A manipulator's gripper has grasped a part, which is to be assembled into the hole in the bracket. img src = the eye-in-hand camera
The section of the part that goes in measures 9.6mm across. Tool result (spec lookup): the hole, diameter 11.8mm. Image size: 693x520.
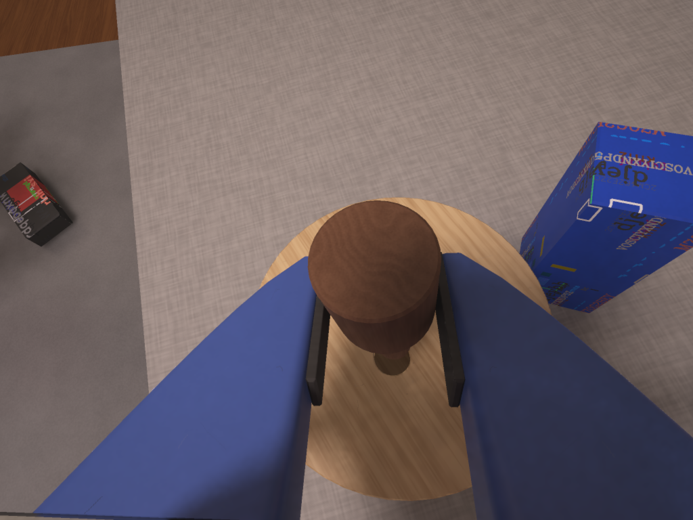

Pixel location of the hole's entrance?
[392, 356]
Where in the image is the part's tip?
[393, 342]
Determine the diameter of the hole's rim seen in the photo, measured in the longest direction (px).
37 px
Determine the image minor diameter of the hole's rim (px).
36 px
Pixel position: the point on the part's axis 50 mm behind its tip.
[378, 280]
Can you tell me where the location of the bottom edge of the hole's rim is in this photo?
[393, 375]
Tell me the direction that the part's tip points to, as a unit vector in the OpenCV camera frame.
[0.17, 0.39, 0.90]
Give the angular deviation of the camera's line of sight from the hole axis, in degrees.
11°
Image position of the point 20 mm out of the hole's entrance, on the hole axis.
[392, 343]
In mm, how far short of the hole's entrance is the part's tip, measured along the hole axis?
Hard to tell from nearly end-on: about 12 to 27 mm. A look from the side would settle it.
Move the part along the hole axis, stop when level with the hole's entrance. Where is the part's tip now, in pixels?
[393, 354]
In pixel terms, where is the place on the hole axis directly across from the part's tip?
[392, 344]
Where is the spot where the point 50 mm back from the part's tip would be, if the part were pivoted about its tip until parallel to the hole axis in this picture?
[397, 279]
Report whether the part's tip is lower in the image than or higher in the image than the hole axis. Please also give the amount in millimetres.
higher, 0.6 mm
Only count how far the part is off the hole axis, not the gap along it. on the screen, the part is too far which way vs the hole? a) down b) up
b
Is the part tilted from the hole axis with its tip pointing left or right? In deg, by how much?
right, 4°
